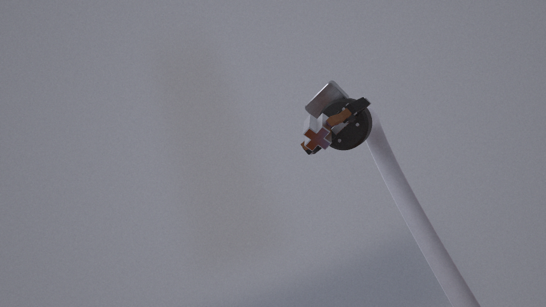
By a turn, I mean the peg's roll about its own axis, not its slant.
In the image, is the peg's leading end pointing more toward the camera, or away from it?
toward
